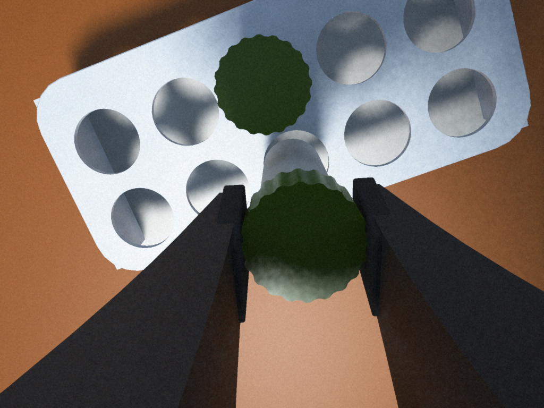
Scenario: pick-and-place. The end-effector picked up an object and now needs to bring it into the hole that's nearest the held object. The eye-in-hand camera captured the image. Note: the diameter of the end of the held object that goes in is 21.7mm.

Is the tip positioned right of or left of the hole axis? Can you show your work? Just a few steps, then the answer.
Tip at (292, 166), hole at (296, 163)
Gap along the axis ≈ 3.7 mm
Pushed straight in, it lands at (292, 165)
Its miss has a component of 4.3 px left
Scale that way ≈ 2.59 px/mm
Offset = 4.3 / 2.59 = 1.7 mm
Final answer: Left

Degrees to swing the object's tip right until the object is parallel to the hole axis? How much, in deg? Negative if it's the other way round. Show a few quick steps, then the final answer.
Tip at (292, 166)
50 mm back along its center line: (297, 201)
If it were straight, that would be at (297, 202)
The difference has a component of 0.3 px right
At about 3.58 px/mm, that's 0.3 / 3.58 = 0.1 mm
Its tail end leans asin(0.1 / 50) = 0° that way
Final answer: 0

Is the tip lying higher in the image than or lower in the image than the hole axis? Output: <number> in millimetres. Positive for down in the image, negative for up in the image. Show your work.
Tip at (292, 166), hole at (296, 163)
Gap along the axis ≈ 3.7 mm
Pushed straight in, it lands at (292, 165)
Its miss has a component of 1.9 px down in the image
Scale that way ≈ 2.55 px/mm
Offset = 1.9 / 2.55 = 0.7 mm
Final answer: 0.7
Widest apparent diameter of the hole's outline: 66 px
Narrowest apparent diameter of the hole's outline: 64 px
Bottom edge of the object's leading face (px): (292, 191)
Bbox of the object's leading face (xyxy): [266, 141, 317, 191]
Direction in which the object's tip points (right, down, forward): [0.01, -0.27, 0.96]
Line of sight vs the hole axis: 11 deg
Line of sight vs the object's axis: 11 deg
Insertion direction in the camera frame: [0.01, -0.27, 0.96]
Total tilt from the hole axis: 0 deg
